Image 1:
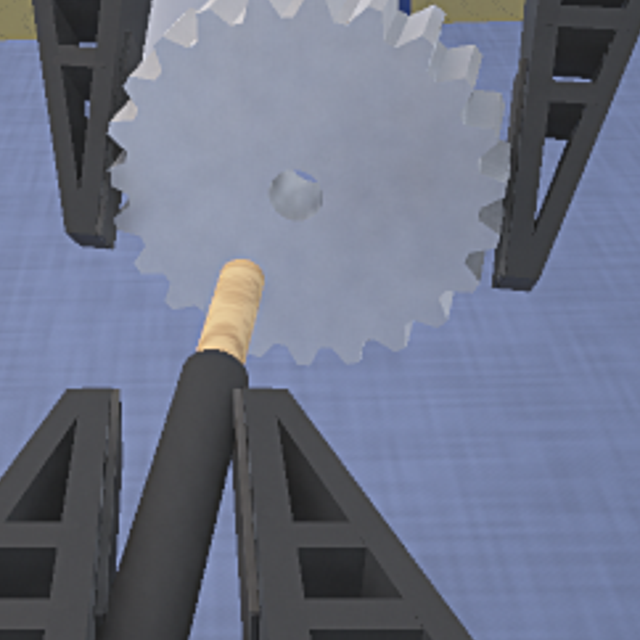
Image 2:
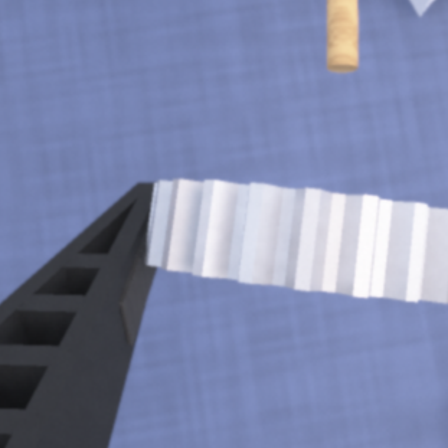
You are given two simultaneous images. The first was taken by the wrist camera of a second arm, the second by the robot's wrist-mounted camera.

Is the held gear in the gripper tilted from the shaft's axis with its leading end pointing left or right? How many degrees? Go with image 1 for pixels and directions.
Left, 6°
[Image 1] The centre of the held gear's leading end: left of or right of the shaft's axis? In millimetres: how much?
Right, 4 mm
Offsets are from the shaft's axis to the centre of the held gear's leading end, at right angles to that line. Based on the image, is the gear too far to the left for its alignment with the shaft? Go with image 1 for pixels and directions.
No
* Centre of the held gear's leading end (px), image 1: (295, 195)
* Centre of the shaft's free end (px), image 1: (242, 278)
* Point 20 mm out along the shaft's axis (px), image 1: (264, 200)
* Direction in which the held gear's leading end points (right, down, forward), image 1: [-0.29, 0.54, -0.79]
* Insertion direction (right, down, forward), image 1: [-0.18, 0.56, -0.81]
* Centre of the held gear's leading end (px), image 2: (319, 204)
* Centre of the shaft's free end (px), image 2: (342, 68)
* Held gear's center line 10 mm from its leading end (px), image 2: (312, 266)
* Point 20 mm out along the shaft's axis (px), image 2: (342, 190)
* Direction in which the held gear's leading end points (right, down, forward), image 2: [0.11, -0.99, 0.11]
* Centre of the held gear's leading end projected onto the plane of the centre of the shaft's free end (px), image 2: (319, 68)
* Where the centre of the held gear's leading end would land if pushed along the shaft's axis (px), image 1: (275, 282)
